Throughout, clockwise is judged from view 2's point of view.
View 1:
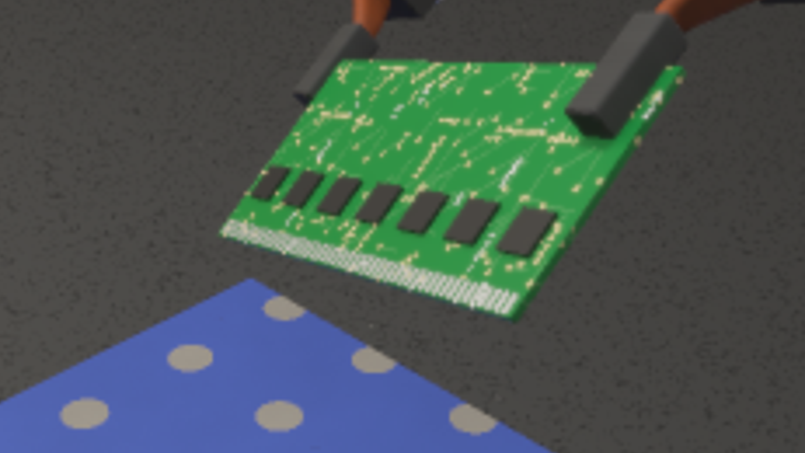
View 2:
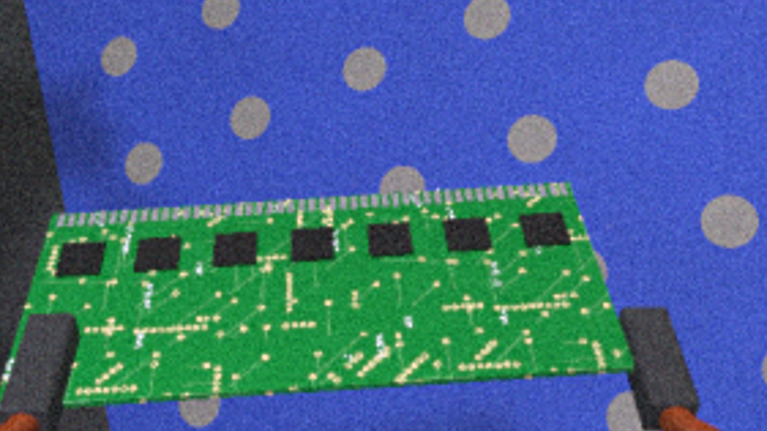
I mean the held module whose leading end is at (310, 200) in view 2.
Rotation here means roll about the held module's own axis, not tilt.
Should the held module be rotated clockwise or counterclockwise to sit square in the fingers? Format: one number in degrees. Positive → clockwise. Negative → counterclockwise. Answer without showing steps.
2
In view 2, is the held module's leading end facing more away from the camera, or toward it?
Away
